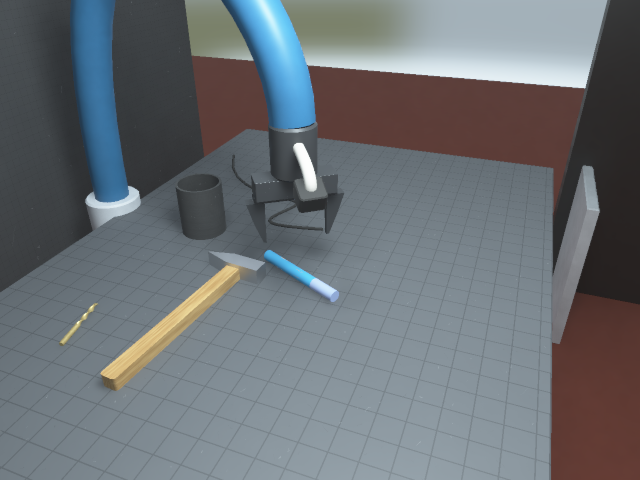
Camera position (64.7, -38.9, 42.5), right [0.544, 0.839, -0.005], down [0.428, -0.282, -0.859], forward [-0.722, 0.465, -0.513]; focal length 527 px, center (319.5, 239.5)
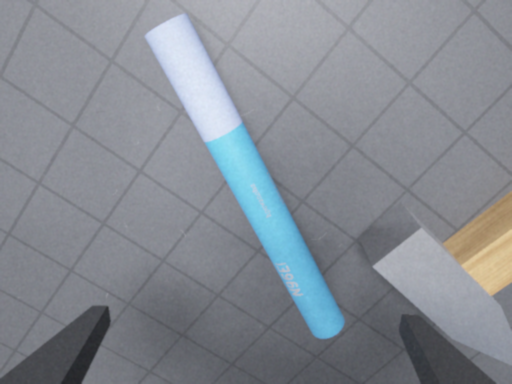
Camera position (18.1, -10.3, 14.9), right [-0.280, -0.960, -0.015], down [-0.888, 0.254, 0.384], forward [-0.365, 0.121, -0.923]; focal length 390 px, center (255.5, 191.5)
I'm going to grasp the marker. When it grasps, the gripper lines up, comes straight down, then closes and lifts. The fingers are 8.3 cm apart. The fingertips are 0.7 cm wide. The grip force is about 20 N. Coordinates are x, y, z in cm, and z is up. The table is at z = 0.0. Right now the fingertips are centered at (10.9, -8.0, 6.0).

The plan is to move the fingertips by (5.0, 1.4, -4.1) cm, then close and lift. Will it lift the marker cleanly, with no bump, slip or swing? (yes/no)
no

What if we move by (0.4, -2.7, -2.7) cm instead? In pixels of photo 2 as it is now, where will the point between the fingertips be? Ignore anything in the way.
(330, 236)

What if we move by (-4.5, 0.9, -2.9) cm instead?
(266, 359)
